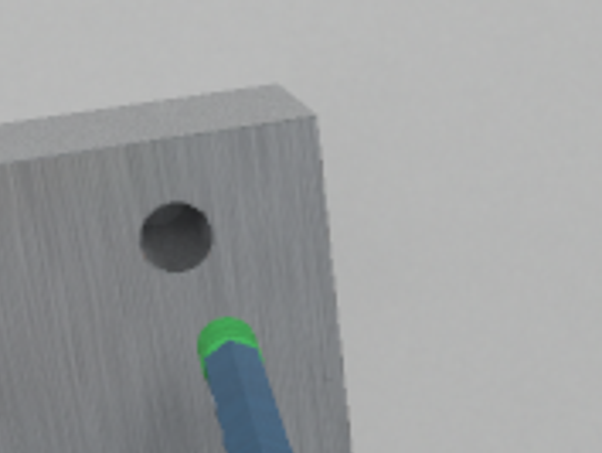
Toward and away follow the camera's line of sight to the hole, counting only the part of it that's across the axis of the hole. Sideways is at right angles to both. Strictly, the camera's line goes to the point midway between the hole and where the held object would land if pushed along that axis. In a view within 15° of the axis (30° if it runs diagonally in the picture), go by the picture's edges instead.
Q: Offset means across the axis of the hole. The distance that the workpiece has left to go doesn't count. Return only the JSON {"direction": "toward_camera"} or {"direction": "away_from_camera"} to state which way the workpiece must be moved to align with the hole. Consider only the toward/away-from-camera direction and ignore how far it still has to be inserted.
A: {"direction": "away_from_camera"}

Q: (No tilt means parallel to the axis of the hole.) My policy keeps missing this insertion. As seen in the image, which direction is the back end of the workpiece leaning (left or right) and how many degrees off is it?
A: Left, 4 degrees

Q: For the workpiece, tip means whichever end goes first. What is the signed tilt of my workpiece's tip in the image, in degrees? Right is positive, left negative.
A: 4°

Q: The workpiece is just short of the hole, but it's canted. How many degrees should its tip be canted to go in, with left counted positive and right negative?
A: +4°
